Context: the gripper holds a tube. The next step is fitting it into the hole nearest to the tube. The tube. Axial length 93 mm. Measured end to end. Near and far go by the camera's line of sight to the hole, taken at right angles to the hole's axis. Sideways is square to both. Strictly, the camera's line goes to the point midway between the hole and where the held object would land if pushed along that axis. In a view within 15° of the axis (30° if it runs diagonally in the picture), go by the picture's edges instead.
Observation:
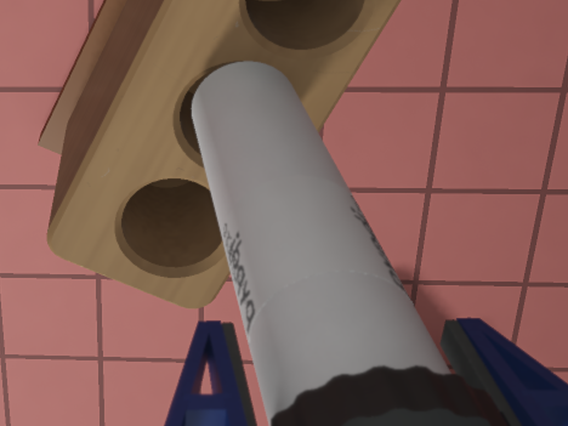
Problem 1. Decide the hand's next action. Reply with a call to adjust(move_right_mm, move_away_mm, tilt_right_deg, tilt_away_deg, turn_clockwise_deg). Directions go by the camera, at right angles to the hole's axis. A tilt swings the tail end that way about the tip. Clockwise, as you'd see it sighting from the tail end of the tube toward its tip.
adjust(-2.8, 5.2, -1, -5, 0)
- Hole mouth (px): (236, 120)
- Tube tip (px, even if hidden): (242, 105)
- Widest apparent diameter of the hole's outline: 114 px
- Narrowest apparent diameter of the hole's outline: 100 px
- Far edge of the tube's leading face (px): (255, 142)
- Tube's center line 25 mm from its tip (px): (266, 165)
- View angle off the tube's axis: 34.2 degrees
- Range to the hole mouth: 18.2 cm
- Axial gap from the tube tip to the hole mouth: 2.8 mm
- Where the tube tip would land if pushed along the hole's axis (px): (241, 100)
